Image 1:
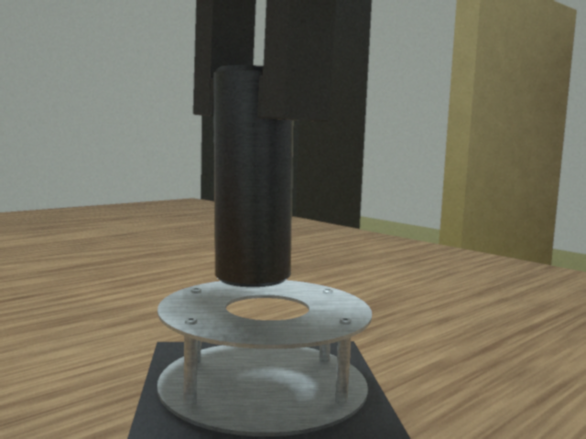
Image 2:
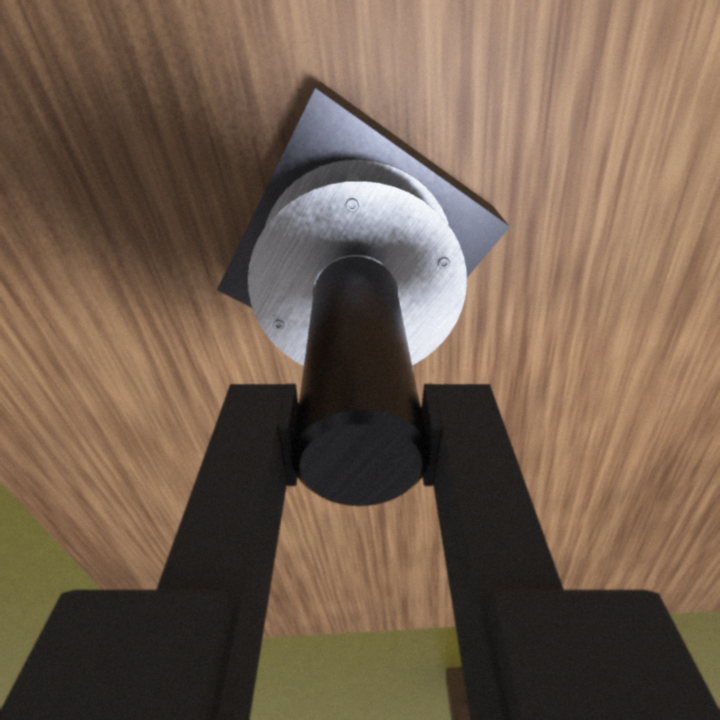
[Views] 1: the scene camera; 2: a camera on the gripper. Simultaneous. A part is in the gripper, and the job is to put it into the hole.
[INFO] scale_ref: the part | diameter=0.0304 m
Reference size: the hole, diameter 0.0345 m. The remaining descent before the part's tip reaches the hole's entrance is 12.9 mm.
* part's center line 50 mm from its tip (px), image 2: [358, 377]
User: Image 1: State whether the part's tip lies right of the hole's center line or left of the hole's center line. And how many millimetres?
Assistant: left, 6 mm
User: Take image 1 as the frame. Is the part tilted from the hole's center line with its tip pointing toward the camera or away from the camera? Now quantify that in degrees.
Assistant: 0 deg
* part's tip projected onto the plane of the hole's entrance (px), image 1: [252, 309]
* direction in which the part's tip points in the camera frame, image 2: [-0.02, -0.58, 0.81]
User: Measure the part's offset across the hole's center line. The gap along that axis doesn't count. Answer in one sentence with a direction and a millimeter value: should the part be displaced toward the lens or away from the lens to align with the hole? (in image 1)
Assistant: It should be displaced 5 mm away from the lens.
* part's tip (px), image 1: [253, 278]
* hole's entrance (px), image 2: [355, 295]
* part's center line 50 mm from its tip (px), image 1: [253, 153]
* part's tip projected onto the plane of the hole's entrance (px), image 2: [355, 277]
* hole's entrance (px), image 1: [267, 306]
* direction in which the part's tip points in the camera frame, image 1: [-0.01, 0.99, 0.15]
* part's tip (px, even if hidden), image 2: [355, 293]
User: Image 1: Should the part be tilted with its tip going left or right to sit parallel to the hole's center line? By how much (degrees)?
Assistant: left, 1 deg
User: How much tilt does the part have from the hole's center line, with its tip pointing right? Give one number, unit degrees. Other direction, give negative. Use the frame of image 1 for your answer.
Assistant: 1
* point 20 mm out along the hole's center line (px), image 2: [355, 321]
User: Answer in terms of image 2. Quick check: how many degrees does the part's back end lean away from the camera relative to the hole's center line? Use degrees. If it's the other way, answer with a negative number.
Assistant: -1
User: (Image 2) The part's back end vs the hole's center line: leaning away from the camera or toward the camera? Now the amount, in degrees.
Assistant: toward, 1 deg
